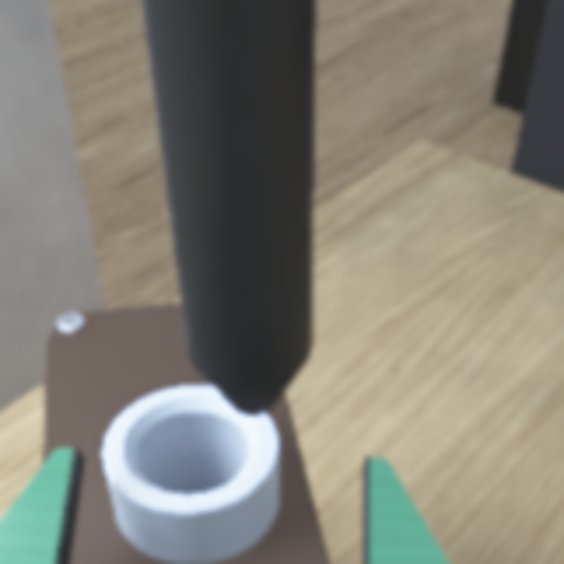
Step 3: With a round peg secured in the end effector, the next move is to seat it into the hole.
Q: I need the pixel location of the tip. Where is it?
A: (253, 400)
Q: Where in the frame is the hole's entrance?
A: (191, 443)
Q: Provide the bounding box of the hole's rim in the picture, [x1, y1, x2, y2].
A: [133, 403, 250, 487]
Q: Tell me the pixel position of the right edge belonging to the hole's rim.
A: (249, 439)
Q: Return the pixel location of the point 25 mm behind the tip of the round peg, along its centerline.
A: (245, 262)
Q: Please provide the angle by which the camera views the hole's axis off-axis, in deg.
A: 43.9
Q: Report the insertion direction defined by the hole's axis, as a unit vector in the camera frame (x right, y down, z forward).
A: [-0.03, 0.68, 0.73]
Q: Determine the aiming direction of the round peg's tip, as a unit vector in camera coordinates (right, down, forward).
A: [-0.01, 0.68, 0.73]
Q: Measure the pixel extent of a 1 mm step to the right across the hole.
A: 6.2
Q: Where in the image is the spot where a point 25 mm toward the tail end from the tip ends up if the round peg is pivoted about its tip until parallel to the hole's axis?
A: (249, 262)
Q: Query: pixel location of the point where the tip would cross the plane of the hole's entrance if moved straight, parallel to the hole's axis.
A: (254, 450)
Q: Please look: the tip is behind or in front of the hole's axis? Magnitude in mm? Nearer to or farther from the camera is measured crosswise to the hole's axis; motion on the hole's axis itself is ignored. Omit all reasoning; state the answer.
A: 2.5 mm in front
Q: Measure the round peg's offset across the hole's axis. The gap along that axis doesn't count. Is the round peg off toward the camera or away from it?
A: toward
